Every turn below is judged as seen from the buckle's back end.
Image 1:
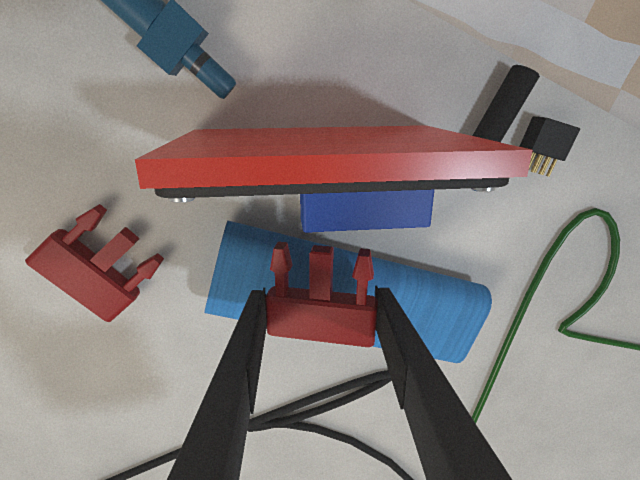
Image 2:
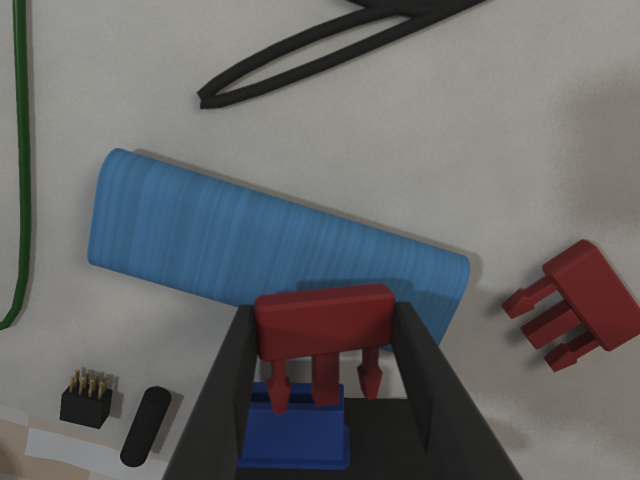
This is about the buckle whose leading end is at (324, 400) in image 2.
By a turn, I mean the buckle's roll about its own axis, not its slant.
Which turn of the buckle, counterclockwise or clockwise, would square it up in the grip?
Clockwise
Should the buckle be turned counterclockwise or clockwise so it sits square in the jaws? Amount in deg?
12 deg clockwise
